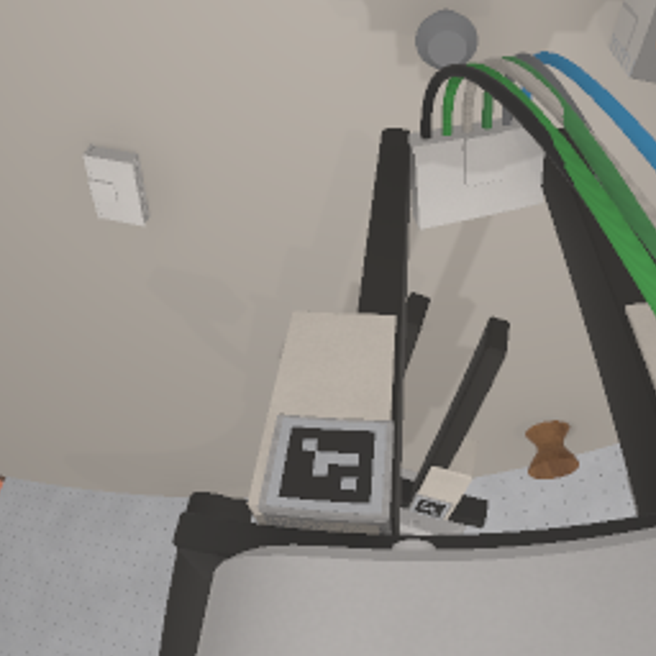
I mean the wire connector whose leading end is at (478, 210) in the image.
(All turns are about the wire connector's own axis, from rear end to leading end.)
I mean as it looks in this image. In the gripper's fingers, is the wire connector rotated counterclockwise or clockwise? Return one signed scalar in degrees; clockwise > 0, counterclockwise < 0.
-15.5
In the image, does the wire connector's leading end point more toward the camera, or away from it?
away
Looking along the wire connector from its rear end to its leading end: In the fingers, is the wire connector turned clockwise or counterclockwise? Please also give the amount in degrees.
counterclockwise, 15.5 deg
